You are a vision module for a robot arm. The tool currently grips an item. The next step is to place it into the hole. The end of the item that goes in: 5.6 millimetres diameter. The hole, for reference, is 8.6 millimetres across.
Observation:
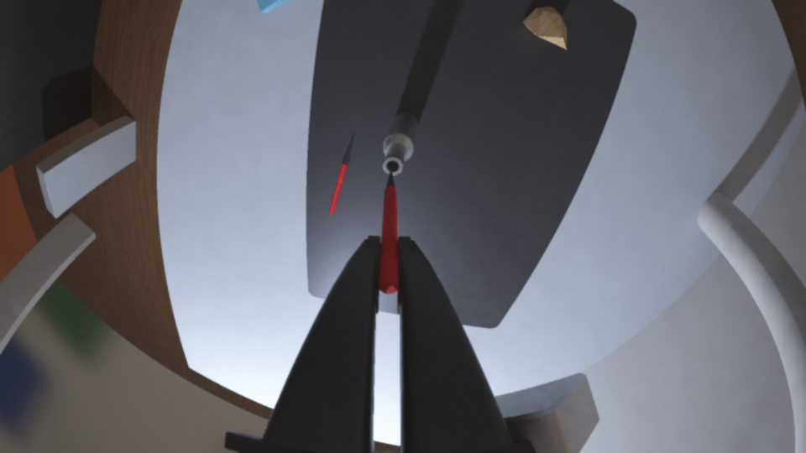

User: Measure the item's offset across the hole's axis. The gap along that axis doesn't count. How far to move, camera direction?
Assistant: 2 mm away from the camera.
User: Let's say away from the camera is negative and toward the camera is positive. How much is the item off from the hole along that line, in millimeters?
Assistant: +2 mm
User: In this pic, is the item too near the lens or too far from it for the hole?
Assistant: Too near
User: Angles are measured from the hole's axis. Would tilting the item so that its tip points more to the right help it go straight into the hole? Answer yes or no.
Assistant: yes
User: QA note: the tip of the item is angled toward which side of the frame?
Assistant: Left
